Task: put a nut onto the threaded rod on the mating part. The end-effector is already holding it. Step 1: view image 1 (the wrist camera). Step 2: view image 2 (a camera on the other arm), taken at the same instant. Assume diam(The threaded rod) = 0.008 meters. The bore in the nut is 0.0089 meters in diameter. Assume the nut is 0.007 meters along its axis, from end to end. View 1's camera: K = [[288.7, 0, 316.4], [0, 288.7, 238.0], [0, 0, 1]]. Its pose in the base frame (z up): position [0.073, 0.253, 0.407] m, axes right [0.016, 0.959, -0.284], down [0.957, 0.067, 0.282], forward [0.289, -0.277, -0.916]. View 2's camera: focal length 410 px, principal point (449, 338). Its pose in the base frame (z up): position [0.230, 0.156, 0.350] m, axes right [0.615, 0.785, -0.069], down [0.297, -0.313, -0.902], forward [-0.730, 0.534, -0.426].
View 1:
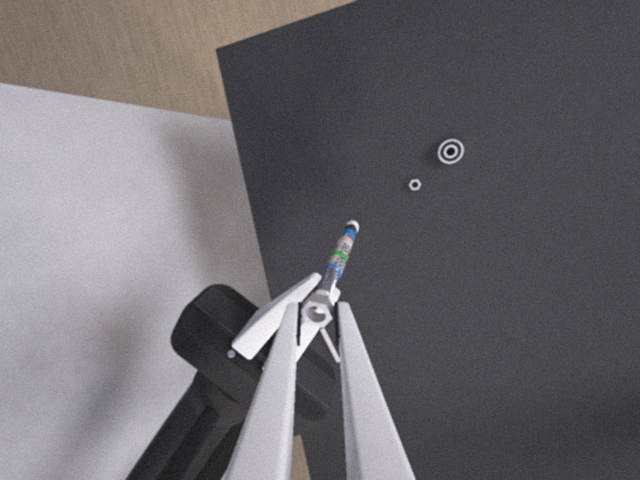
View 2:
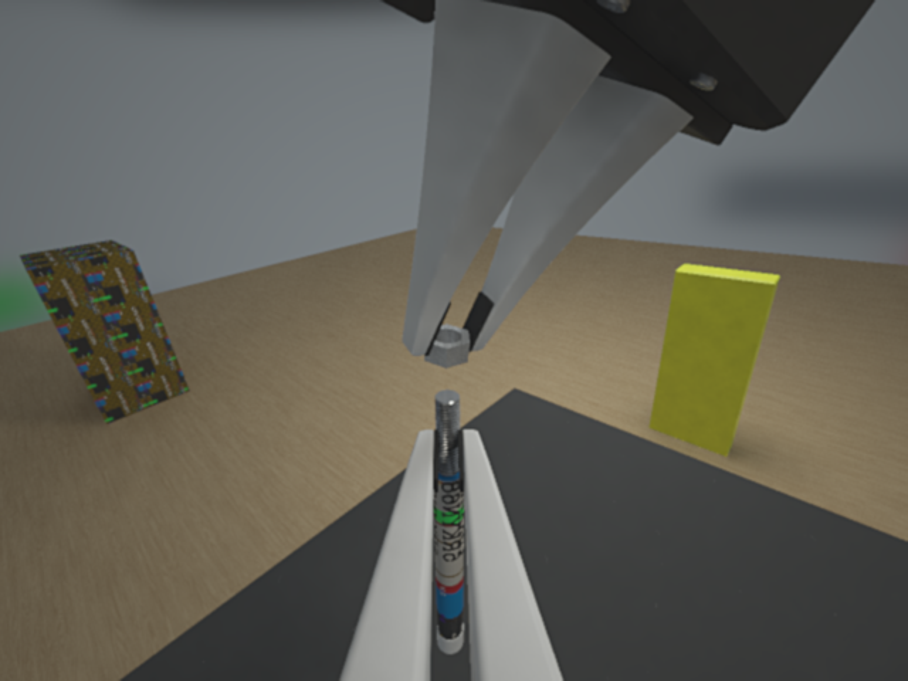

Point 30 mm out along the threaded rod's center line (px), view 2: (446, 303)

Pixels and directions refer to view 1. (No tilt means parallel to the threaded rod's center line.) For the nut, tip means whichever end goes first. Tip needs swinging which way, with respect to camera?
Away from the camera.

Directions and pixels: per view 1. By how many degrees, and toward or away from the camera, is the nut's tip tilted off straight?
5 degrees, toward the camera.
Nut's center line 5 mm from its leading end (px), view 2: (446, 341)
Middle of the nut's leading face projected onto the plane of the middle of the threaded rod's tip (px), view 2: (446, 390)
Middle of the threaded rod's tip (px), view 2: (447, 396)

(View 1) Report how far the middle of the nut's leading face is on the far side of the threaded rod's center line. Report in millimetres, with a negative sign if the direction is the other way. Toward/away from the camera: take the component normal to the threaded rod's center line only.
-3.0

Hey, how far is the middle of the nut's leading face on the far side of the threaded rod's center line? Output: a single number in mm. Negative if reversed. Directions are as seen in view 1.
-3.0
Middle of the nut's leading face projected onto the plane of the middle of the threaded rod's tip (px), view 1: (325, 292)
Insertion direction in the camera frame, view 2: [0.01, 0.91, 0.42]
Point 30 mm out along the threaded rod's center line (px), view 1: (306, 333)
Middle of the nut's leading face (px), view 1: (319, 305)
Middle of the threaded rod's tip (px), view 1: (322, 296)
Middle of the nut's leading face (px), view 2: (446, 355)
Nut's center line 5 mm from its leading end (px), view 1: (316, 312)

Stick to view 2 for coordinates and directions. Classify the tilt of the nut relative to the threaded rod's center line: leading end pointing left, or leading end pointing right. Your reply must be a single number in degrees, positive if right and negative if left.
-3
